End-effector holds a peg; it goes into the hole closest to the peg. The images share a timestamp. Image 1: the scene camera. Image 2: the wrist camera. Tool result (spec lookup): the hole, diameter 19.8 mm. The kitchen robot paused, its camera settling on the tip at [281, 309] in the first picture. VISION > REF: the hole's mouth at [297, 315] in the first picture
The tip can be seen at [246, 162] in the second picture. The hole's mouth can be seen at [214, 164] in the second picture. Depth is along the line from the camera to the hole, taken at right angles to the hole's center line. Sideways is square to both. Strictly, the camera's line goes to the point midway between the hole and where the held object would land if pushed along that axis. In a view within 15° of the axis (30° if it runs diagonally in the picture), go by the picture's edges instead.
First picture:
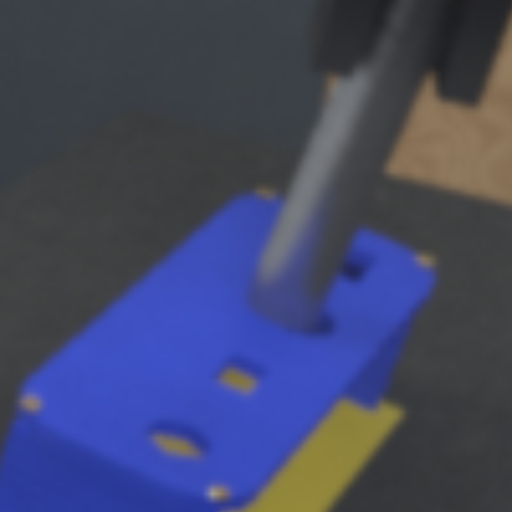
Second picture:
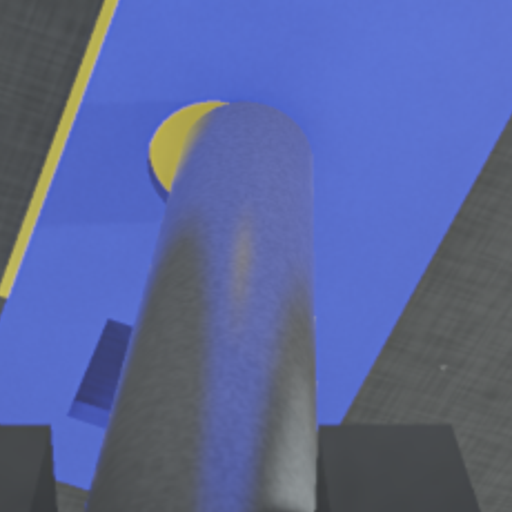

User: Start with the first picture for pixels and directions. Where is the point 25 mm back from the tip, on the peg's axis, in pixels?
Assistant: [318, 224]
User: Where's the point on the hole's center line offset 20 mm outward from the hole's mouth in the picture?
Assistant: [322, 246]
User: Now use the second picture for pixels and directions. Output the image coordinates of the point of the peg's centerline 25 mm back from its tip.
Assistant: [234, 255]
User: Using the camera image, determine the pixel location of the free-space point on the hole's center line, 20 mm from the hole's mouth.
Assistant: [211, 233]
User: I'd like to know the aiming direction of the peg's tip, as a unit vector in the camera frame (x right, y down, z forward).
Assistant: [0.08, -0.38, 0.92]
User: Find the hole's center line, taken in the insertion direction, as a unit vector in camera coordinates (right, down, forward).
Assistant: [0.02, -0.37, 0.93]
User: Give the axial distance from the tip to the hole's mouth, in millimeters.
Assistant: 1
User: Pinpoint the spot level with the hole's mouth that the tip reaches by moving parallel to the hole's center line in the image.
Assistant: [246, 160]
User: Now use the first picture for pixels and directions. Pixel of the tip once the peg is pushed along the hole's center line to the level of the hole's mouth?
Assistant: [280, 311]
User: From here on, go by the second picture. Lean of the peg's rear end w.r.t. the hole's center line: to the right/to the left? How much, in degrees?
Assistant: 4 deg left
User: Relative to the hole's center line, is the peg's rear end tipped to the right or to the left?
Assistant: left
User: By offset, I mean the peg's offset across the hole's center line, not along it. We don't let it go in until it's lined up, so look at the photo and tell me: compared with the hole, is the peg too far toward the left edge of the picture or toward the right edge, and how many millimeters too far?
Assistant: Toward the right edge, 5 mm
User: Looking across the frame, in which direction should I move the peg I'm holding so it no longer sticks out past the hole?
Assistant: To the left.
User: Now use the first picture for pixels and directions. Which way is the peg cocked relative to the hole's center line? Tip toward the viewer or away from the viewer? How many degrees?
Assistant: 1 deg toward
